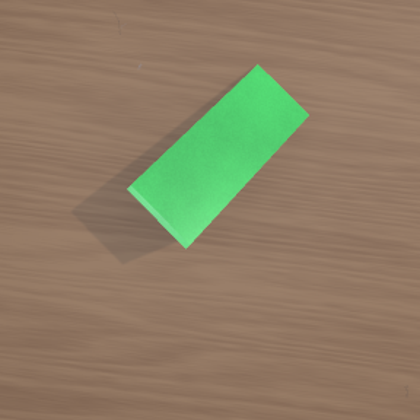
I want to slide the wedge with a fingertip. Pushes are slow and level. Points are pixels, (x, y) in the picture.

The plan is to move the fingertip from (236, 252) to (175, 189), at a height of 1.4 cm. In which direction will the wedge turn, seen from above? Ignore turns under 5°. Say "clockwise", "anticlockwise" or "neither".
clockwise
